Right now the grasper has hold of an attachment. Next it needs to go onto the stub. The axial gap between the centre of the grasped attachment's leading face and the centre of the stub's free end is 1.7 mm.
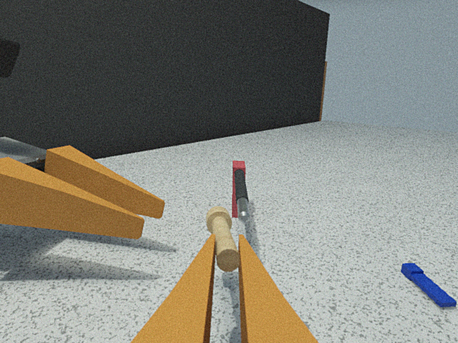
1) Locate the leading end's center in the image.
(217, 217)
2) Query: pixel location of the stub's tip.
(244, 218)
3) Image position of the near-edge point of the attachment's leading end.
(217, 206)
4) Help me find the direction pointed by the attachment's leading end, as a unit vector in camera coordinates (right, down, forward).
[-0.11, -0.14, 0.98]
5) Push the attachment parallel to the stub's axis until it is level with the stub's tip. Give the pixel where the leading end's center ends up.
(217, 216)
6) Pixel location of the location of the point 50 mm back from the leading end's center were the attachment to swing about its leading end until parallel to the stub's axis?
(214, 254)
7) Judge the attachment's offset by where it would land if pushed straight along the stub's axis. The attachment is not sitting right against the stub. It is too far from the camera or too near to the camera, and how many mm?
Too near to the camera, by 1.7 mm.
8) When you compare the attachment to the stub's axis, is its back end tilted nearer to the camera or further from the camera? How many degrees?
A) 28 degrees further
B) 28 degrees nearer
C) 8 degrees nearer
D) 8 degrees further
C
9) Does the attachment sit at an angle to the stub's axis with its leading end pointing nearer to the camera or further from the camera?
further
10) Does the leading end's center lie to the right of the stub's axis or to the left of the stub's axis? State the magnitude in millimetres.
left, 19.8 mm
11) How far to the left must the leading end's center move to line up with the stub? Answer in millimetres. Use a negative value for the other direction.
-19.8
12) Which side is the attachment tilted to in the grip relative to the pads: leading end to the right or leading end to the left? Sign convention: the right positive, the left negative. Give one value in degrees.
-6
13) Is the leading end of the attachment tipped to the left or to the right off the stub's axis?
left
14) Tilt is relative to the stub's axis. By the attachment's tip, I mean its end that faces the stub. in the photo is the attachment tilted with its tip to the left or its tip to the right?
left
